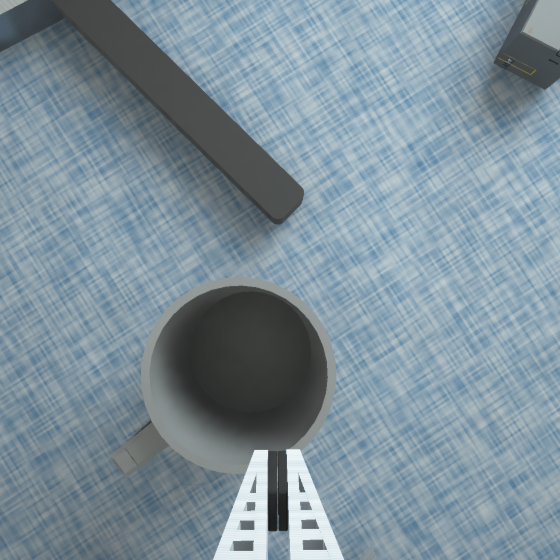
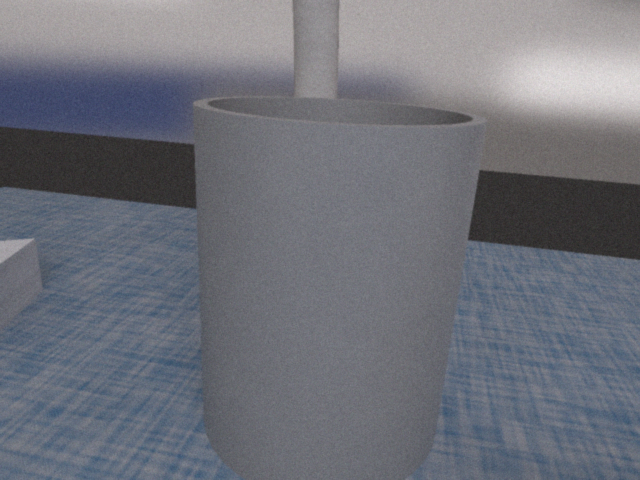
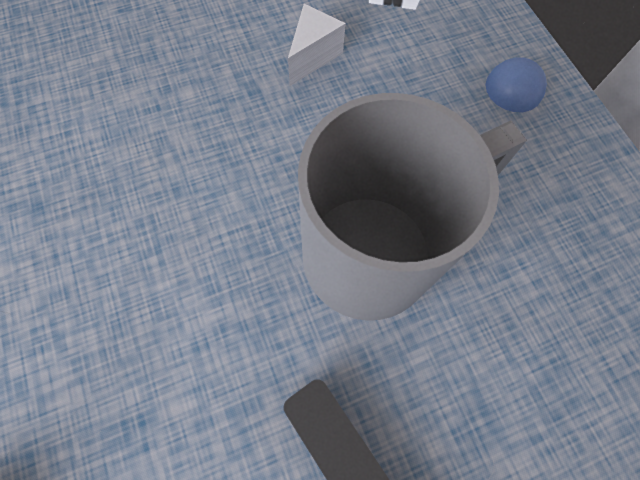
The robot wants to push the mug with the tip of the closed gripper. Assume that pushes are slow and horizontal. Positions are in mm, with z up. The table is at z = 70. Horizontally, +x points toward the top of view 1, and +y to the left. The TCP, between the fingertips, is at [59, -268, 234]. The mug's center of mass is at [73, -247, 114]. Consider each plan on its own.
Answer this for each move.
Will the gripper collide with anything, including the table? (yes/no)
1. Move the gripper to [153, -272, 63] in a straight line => yes
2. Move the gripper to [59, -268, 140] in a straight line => yes
